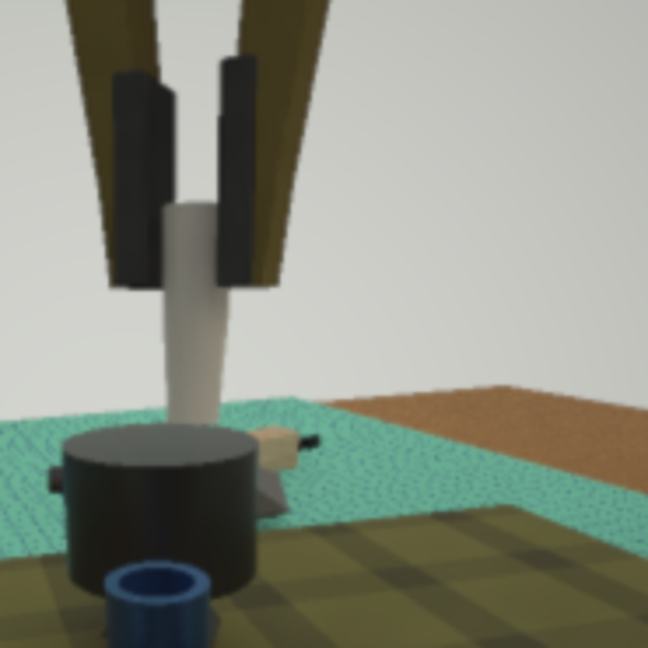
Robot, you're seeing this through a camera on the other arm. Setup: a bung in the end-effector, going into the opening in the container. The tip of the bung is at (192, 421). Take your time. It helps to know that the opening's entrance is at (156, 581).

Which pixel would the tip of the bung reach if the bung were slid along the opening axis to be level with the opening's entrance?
(193, 534)

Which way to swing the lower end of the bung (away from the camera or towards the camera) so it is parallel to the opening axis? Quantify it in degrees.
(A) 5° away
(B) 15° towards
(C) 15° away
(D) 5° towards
A

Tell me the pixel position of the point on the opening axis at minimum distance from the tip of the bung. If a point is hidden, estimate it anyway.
(154, 450)

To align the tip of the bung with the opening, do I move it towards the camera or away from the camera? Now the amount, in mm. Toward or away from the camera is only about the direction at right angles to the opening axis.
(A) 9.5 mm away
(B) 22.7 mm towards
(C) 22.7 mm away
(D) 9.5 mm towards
B

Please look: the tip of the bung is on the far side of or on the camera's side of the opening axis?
far side

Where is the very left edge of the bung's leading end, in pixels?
(167, 421)

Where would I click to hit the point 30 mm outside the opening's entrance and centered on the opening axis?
(153, 395)

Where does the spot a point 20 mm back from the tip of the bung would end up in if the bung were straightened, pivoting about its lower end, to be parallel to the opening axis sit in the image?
(192, 308)

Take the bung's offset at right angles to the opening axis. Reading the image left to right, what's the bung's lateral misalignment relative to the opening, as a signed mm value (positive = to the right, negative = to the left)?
+6.3 mm

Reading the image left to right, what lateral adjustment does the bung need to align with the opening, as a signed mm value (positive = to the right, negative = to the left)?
-6.3 mm

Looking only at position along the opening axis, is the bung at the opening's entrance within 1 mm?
no

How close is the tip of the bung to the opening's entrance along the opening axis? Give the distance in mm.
21.4 mm
